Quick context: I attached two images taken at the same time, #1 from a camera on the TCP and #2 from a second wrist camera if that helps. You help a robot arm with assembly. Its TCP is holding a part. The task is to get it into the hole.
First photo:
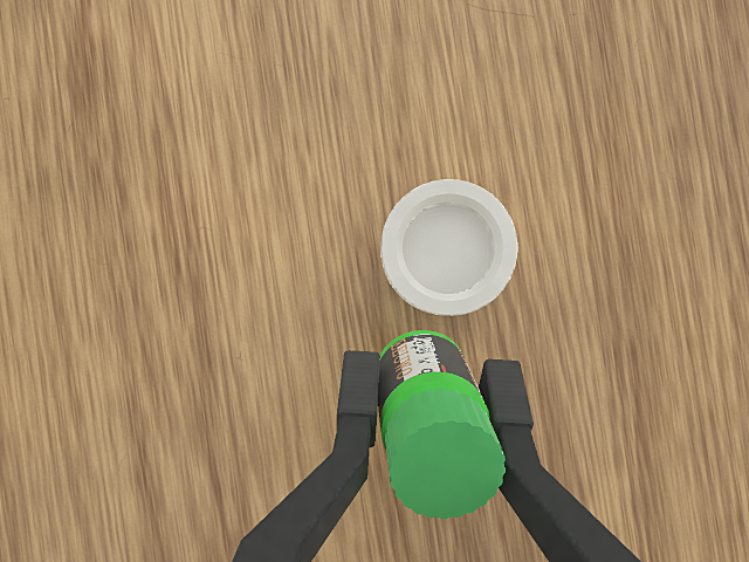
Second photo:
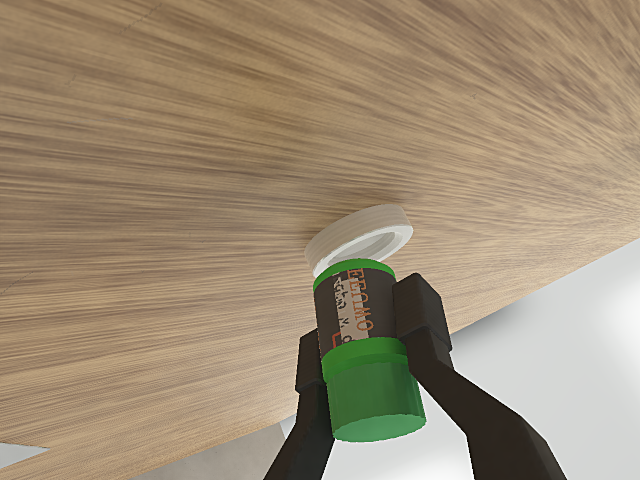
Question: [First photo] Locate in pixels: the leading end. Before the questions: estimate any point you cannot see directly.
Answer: (419, 368)
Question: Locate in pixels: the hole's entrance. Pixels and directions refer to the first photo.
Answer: (449, 247)
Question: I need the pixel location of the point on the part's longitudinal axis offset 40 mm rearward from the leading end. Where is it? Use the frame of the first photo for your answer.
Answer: (445, 464)
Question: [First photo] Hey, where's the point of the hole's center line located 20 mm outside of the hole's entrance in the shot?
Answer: (459, 238)
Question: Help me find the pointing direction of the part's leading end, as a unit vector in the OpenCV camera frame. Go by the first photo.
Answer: [-0.05, -0.33, 0.94]
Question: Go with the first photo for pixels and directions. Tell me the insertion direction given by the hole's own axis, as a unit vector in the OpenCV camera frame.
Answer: [0.00, 0.03, 1.00]
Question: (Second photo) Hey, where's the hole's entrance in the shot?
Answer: (363, 254)
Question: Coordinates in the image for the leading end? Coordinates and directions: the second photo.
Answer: (353, 277)
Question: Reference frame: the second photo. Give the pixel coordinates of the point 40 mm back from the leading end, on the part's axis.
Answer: (377, 419)
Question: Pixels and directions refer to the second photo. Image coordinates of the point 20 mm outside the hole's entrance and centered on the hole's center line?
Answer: (387, 304)
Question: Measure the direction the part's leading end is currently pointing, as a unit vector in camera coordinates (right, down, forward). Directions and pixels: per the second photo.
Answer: [-0.11, -0.81, 0.58]
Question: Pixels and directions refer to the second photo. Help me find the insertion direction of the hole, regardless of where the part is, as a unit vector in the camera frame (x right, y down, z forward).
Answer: [-0.38, -0.86, 0.33]
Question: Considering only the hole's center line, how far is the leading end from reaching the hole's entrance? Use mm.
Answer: 15 mm
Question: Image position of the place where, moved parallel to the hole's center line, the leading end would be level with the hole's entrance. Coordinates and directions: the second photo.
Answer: (332, 232)
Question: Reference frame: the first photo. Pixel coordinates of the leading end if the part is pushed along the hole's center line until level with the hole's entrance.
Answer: (415, 363)
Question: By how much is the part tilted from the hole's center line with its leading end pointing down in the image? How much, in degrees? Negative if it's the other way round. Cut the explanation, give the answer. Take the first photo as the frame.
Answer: -21
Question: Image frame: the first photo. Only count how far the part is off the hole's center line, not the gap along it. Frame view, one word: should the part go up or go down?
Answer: up
